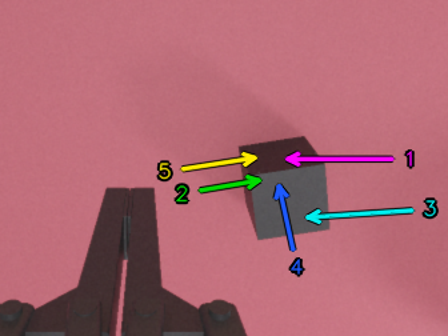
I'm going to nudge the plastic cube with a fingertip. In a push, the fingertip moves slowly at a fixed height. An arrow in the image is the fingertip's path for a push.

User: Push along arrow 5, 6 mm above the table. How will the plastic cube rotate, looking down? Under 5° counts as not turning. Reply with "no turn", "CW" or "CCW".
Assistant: CW
